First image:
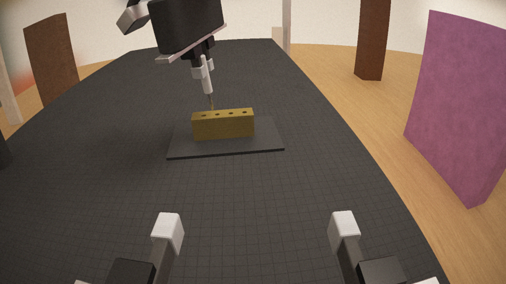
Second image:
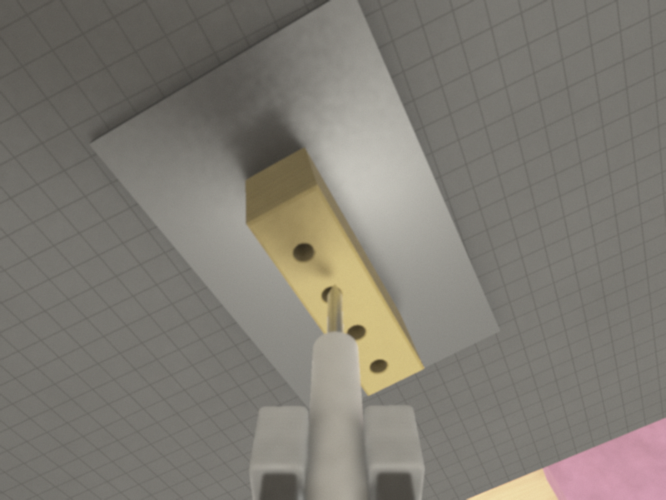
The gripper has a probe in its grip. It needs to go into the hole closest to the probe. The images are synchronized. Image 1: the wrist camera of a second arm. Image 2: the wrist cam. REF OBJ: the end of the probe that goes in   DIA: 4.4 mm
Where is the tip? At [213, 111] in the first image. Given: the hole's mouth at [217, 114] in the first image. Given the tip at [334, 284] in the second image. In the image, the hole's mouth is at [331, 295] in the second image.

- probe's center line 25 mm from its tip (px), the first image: [209, 95]
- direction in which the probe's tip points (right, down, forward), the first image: [0.11, 0.76, 0.65]
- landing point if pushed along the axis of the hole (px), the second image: [333, 278]
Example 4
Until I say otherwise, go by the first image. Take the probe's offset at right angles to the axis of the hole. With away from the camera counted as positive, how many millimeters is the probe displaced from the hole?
3.7 mm
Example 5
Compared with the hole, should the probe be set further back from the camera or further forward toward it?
Further forward
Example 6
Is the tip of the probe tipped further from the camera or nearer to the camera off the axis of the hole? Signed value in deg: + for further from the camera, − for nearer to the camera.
+6
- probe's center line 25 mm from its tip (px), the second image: [335, 334]
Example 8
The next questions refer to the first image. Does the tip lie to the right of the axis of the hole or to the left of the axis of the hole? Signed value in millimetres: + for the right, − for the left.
-5.2
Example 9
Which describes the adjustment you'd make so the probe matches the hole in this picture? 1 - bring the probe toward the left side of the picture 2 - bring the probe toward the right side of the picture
2
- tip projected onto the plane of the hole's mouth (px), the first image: [213, 113]
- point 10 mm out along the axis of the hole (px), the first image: [216, 107]
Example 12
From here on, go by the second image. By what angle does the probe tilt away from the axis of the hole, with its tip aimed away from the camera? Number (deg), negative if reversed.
+4
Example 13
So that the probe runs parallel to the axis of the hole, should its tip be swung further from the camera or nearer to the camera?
nearer
